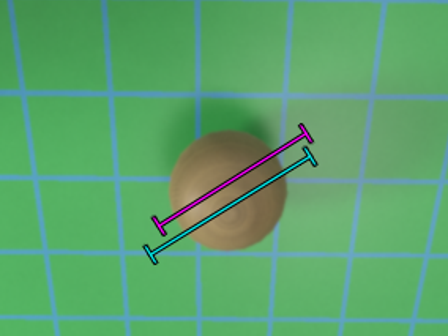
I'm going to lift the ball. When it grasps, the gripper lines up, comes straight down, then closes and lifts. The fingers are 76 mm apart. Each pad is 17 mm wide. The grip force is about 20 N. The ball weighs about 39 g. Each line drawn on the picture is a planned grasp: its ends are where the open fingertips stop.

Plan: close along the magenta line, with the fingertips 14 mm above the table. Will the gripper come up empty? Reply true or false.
false
